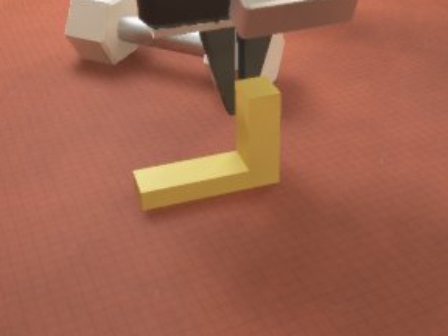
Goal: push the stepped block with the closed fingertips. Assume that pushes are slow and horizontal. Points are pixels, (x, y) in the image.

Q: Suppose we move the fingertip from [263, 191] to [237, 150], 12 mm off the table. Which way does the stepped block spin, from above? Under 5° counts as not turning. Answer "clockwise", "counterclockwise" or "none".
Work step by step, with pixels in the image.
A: In the image, it goes mostly up.
The center of mass is at [229, 152]. Projected to the push's height, it's at [230, 165].
The push's line passes right of the center of mass.
Pushing up, right of the center of mass, turns it counterclockwise.
Answer: counterclockwise
